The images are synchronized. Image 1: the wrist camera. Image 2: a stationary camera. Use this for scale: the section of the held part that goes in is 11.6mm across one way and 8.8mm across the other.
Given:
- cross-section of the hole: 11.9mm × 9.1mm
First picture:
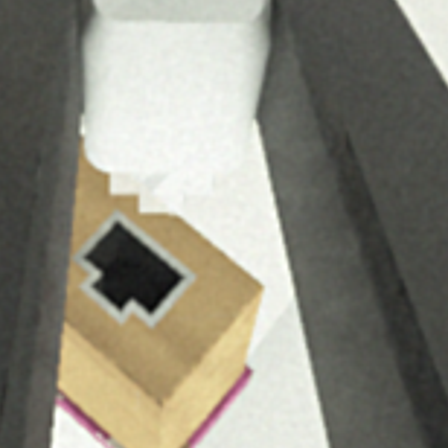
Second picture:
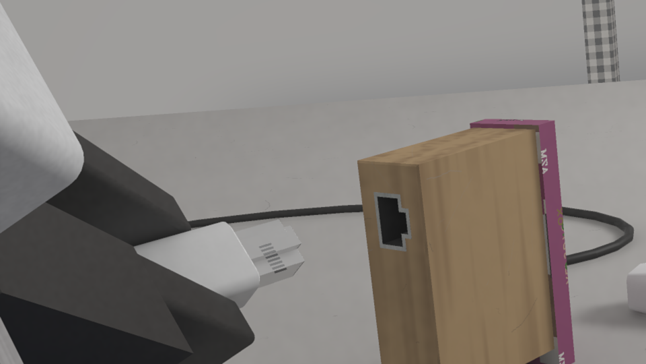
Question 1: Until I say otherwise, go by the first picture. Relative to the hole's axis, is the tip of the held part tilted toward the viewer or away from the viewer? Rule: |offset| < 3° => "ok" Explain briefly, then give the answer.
Tip at x=161, y=167
30 mm back along its center line: x=171, y=57
If it were straight, that would be at x=167, y=54
The difference has a component of 2.6 px toward the viewer
At about 9.24 px/mm, that's 2.6 / 9.24 = 0.3 mm
Its back end leans asin(0.3 / 30) = 1° that way, so its tip points away from the viewer
Answer: ok

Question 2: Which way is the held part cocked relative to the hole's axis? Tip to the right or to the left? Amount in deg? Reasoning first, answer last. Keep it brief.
Tip at x=161, y=167
30 mm back along its center line: x=171, y=57
If it were straight, that would be at x=167, y=54
The difference has a component of 3.4 px to the right
At about 10.21 px/mm, that's 3.4 / 10.21 = 0.3 mm
Its back end leans asin(0.3 / 30) = 1° that way, so its tip points to the left
Answer: 1° left

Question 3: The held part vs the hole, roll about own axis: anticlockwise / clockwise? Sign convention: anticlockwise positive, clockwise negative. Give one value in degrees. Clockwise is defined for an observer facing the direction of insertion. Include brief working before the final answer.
Across its tip, its midline runs from x=111, y=166 to x=212, y=168
Matched to the hole, that would run from x=123, y=136 to x=200, y=199
So it's rolled about 40° anticlockwise
Answer: 40

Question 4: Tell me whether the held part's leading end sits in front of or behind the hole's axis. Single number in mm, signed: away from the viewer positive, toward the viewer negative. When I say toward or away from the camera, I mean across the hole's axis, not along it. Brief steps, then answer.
The first picture: tip at x=161, y=167, hole at x=134, y=267
The second picture: tip at x=286, y=247, hole at x=390, y=221
Let g be the gap along the axis, d the offset away from the first picture's camera, and s the offset to the right in the first picture
s ≈ 3.0 mm
In the first picture it looks 11.2 mm out along the axis: 0.31 g + 0.95 d - 0.02 s = 11.2
In the second picture it looks 24.0 mm out along the axis: 0.74 g + 0.63 d + 0.24 s = 24.0
Solving: g = 29.6 mm, d = 2.2 mm
Answer: 2.2

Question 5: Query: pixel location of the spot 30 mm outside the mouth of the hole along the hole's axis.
x=135, y=185

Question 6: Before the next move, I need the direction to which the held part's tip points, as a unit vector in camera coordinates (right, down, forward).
[-0.01, 0.50, 0.87]

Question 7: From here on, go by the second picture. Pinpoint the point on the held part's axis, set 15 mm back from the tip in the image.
x=233, y=264

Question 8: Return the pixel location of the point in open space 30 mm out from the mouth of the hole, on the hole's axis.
x=296, y=253

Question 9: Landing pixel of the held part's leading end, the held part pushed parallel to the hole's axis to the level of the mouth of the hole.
x=378, y=216

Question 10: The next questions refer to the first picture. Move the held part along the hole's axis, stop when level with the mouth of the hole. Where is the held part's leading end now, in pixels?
x=157, y=250
